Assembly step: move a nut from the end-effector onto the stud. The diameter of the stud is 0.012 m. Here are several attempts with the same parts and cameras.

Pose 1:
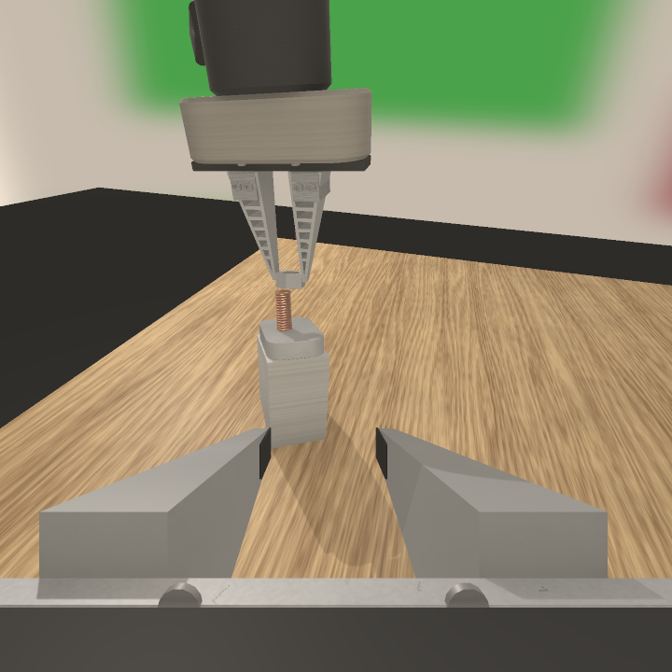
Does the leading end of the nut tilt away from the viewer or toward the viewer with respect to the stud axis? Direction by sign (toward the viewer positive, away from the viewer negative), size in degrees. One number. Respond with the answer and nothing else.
+0.4
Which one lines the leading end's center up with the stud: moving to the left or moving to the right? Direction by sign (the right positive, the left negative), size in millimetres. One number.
-6.0
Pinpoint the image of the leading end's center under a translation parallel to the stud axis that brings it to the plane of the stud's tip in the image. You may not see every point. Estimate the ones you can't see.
(290, 290)
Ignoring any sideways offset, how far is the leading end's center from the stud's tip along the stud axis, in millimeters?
3.1 mm

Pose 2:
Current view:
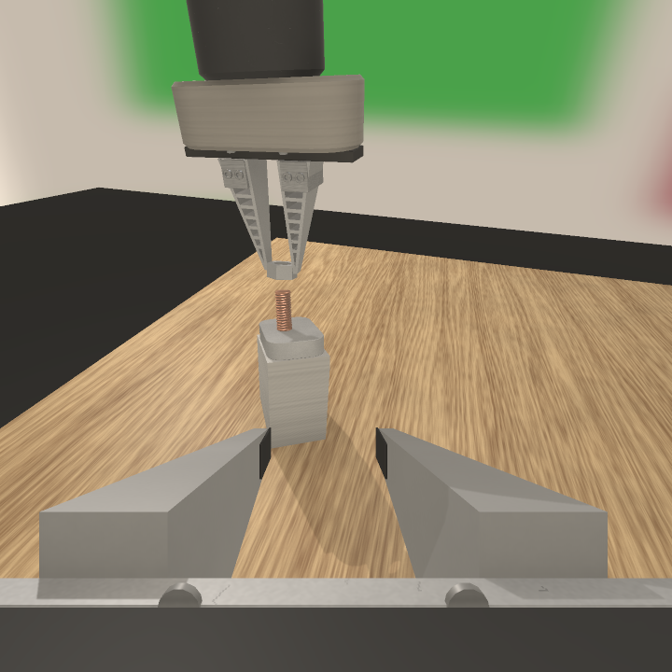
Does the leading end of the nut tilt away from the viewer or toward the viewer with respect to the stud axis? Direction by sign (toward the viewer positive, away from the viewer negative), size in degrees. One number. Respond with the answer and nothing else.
-1.8
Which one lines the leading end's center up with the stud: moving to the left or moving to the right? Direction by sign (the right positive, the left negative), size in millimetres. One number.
-0.2
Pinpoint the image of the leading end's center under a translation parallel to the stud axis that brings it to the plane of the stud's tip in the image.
(282, 291)
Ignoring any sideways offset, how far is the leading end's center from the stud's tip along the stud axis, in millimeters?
10.1 mm

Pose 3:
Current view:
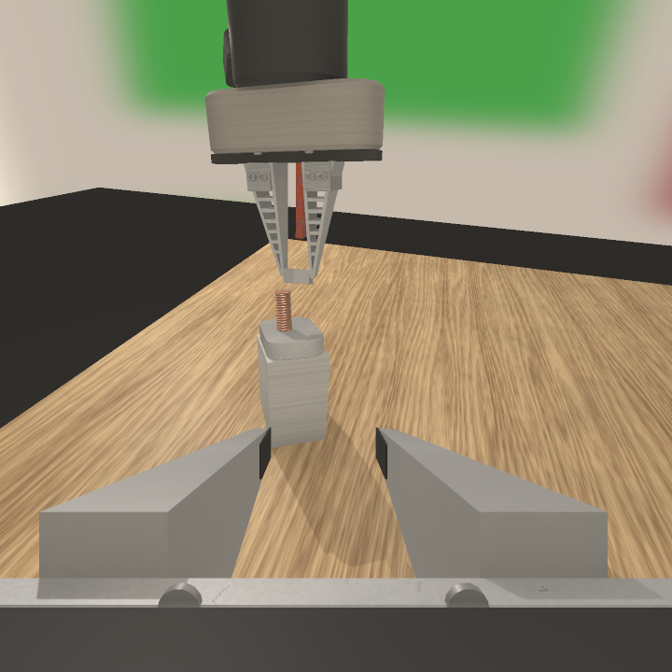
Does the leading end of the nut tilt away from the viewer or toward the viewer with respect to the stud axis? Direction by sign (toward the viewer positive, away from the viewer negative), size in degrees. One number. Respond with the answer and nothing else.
+9.4
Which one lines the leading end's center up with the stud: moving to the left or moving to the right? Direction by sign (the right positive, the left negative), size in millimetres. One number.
-11.5
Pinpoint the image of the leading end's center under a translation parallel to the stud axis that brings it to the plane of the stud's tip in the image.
(298, 291)
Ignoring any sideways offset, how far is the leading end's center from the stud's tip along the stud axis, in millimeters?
5.7 mm

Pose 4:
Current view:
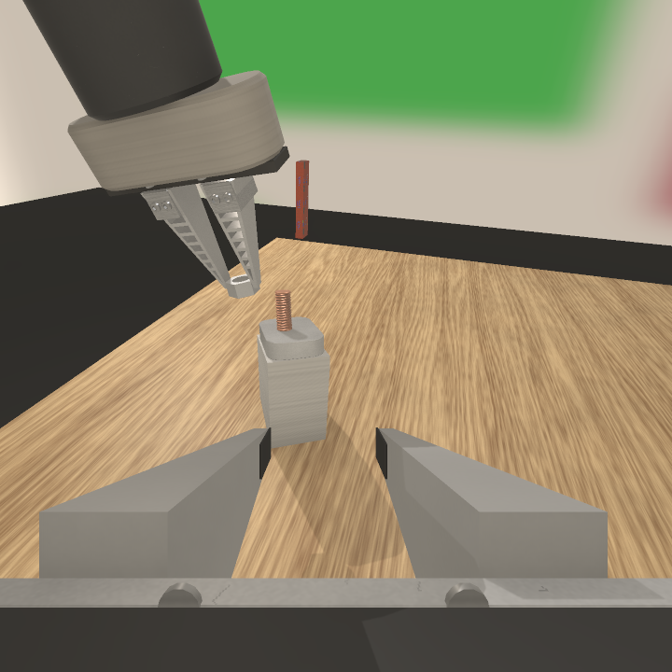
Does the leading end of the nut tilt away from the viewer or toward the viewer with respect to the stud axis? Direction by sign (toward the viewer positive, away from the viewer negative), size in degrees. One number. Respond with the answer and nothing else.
-7.3
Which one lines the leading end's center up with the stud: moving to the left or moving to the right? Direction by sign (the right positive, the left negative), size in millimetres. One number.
+26.8
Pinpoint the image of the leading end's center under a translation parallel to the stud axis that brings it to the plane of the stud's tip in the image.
(245, 295)
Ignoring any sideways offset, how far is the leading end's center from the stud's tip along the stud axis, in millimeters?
2.1 mm
